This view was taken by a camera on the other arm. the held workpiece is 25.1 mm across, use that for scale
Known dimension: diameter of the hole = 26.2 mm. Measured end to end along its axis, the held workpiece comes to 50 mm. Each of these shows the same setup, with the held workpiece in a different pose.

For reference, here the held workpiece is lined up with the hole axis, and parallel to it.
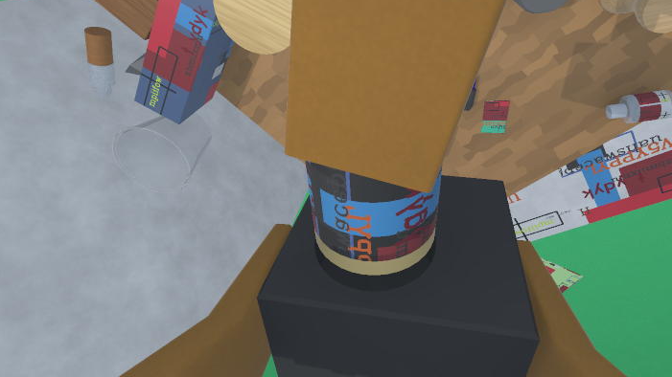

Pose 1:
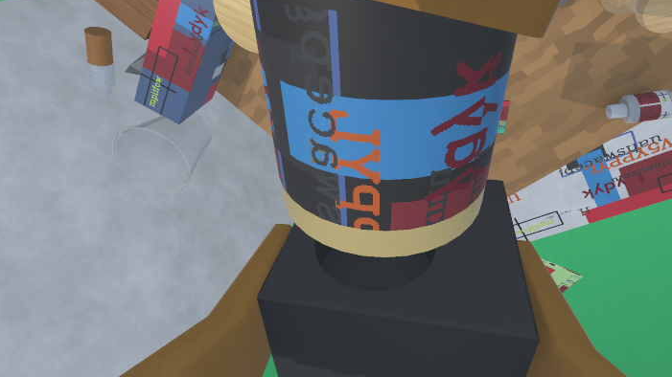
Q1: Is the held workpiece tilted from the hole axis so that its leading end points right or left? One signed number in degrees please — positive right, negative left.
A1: -0.9

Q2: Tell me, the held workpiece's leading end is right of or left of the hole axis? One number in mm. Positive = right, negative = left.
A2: 1.2

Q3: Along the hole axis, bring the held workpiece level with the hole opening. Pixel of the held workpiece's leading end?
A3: (382, 318)

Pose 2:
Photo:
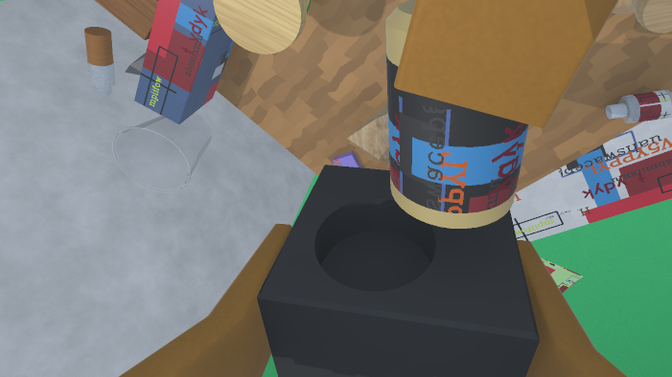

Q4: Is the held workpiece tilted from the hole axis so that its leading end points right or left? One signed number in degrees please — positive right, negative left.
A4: 1.9

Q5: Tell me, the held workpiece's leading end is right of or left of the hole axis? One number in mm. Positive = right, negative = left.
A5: 15.3

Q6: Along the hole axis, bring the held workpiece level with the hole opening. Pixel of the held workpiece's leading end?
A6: (446, 226)
